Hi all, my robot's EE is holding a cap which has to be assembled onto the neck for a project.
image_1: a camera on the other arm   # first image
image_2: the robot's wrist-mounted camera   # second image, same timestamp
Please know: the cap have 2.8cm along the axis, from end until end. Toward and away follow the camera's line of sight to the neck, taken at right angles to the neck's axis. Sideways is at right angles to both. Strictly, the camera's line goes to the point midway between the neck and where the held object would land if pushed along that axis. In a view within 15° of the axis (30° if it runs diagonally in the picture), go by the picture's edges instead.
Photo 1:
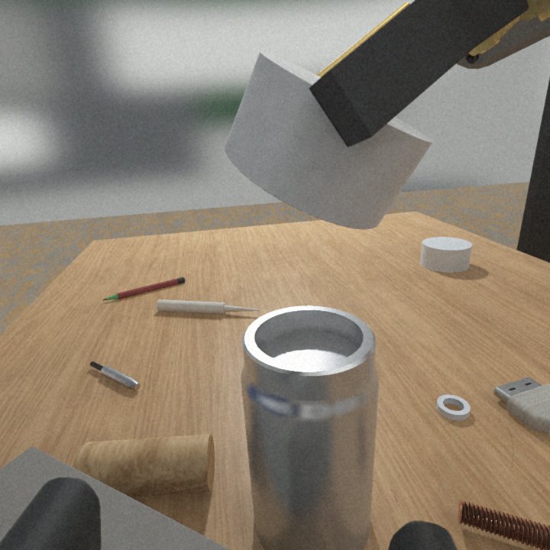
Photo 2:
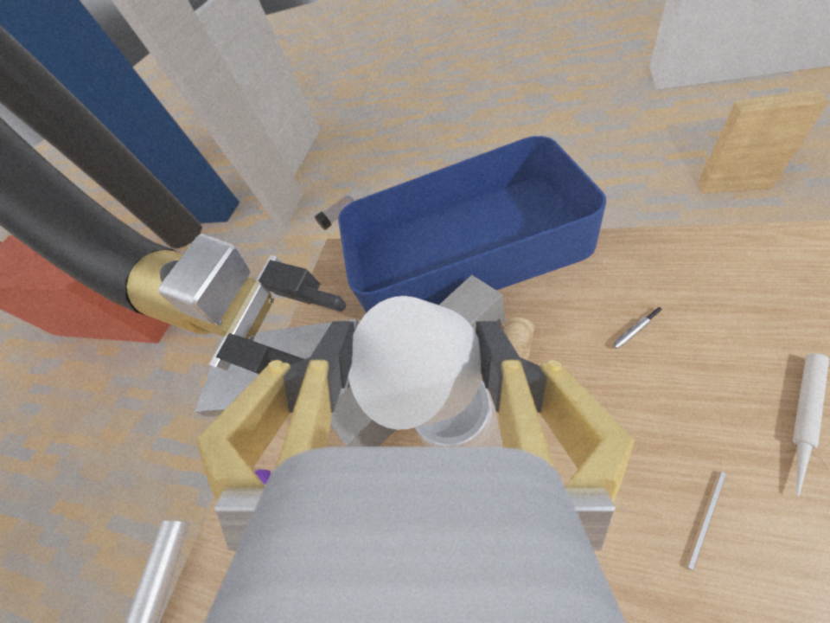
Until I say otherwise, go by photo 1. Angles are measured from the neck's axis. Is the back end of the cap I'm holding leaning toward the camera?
Yes.
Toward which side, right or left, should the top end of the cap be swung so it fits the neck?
left
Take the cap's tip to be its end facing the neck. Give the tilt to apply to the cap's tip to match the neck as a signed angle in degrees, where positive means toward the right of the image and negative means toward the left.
+27.7°
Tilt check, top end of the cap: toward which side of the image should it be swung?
Left
